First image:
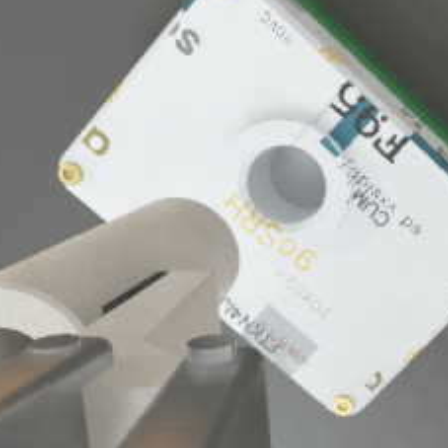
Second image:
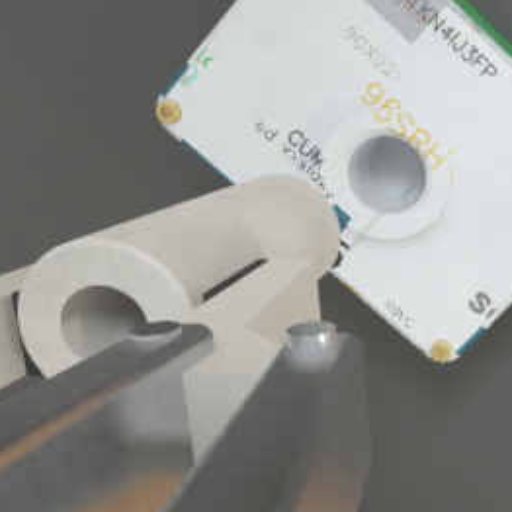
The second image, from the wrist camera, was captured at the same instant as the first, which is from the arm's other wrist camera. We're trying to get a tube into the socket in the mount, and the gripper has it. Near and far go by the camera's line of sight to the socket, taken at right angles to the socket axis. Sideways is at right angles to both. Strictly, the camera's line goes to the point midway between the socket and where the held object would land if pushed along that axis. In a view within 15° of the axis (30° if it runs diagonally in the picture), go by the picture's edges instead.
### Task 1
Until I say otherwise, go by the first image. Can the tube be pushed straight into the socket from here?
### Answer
Yes. It's lined up and straight, so guide it straight in.
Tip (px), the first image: (181, 255)
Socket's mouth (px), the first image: (284, 186)
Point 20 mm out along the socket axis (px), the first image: (265, 198)
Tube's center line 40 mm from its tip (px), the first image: (81, 321)
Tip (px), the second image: (282, 232)
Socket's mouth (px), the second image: (385, 176)
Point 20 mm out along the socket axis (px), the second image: (366, 186)
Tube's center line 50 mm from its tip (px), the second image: (142, 307)
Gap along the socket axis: 80 mm
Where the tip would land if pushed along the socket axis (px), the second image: (385, 175)
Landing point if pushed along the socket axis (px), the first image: (284, 186)
